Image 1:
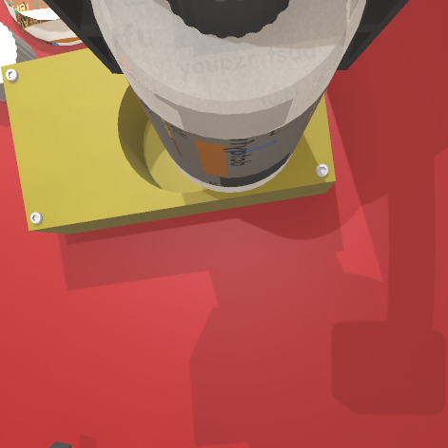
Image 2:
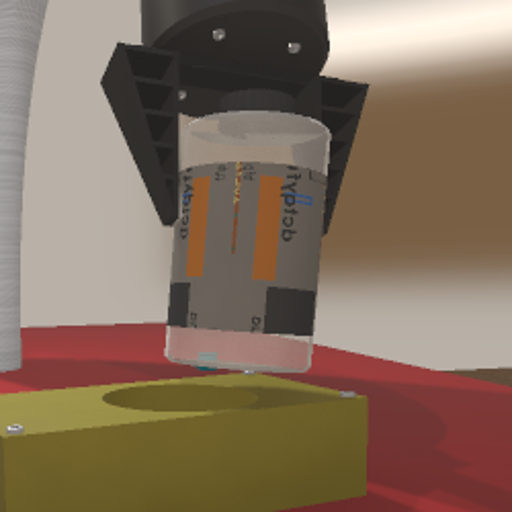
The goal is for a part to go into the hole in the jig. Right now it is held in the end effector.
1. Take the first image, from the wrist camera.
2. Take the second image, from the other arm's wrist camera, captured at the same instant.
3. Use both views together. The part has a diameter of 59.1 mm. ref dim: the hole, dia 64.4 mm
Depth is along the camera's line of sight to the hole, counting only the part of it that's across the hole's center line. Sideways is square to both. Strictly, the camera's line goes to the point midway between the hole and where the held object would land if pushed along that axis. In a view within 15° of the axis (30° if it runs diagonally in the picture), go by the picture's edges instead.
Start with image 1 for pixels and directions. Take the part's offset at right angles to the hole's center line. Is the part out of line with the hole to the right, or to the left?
right
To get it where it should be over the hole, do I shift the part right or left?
left
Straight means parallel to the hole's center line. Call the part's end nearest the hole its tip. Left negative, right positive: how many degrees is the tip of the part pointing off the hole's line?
-6°
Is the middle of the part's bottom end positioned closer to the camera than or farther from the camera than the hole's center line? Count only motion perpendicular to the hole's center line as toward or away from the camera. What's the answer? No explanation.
Closer
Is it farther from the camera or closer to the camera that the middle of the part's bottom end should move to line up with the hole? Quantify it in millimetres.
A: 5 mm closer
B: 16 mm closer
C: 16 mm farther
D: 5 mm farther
C
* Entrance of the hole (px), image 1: [184, 123]
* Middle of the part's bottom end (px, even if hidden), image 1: [230, 125]
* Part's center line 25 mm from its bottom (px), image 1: [230, 102]
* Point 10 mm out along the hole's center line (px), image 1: [179, 116]
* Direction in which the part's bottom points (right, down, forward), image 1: [0.00, -0.03, 1.00]
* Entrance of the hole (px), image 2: [178, 396]
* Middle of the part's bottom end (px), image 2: [235, 365]
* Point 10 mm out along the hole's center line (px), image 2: [178, 372]
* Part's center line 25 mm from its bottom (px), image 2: [240, 305]
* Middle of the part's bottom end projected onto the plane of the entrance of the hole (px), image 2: [235, 395]
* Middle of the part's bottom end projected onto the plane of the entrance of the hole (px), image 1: [233, 133]
